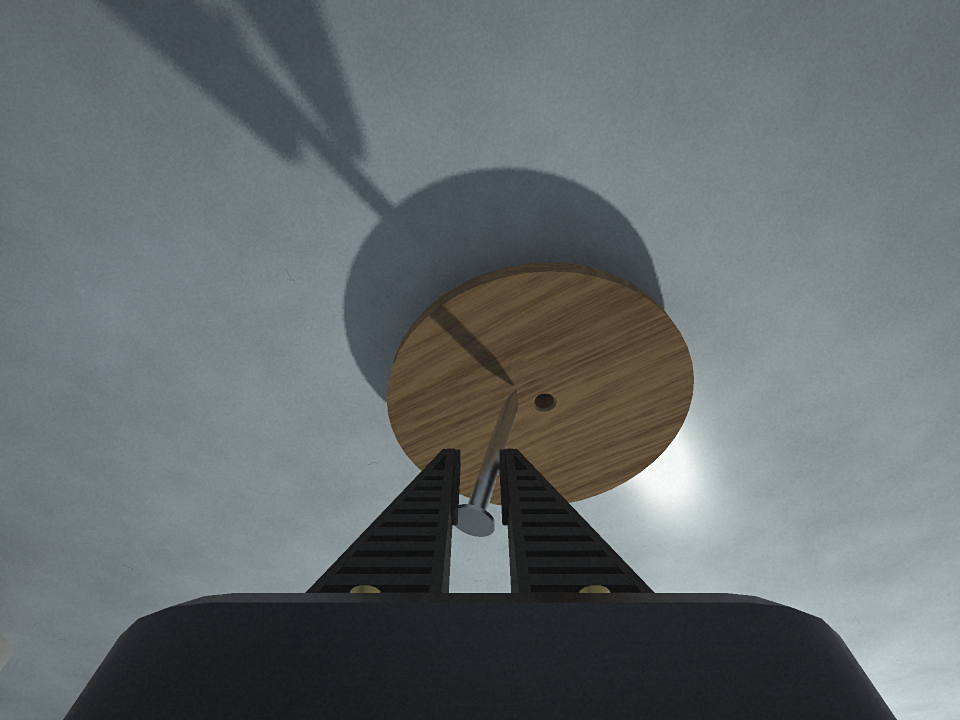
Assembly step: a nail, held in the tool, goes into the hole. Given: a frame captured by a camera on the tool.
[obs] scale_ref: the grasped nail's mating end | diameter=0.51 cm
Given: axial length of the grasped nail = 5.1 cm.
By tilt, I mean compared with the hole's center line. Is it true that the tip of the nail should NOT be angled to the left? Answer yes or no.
no
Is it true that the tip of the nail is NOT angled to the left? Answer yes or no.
yes
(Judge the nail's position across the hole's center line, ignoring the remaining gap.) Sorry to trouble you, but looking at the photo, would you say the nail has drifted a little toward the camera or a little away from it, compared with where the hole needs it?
toward
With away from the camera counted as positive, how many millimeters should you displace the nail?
7.9 mm
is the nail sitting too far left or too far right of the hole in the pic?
too far left
